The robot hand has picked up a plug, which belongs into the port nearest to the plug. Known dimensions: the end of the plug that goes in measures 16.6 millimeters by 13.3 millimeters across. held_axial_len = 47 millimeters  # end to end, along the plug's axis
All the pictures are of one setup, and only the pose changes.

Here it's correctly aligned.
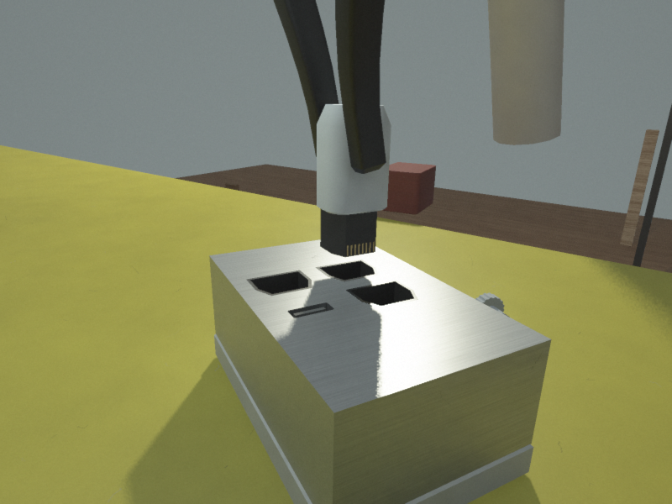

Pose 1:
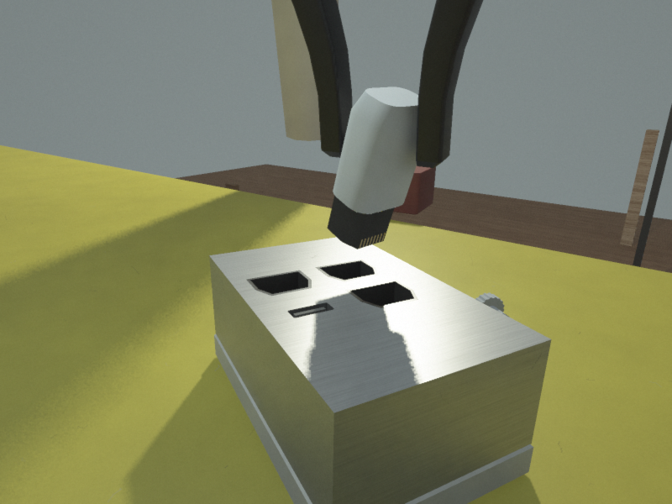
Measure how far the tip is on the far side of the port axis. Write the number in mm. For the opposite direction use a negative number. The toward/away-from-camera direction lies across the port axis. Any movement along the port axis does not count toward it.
-1.5
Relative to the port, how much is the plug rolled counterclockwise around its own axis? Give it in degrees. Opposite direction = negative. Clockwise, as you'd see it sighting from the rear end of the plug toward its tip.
11
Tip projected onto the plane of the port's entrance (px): (356, 272)

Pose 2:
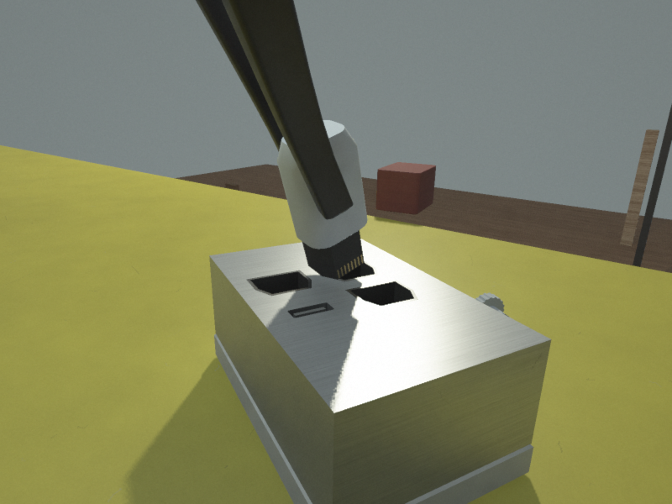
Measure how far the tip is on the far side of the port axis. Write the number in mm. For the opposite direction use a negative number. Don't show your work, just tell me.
-2.5
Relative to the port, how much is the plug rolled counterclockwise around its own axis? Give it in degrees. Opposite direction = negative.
9
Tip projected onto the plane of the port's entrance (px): (338, 272)
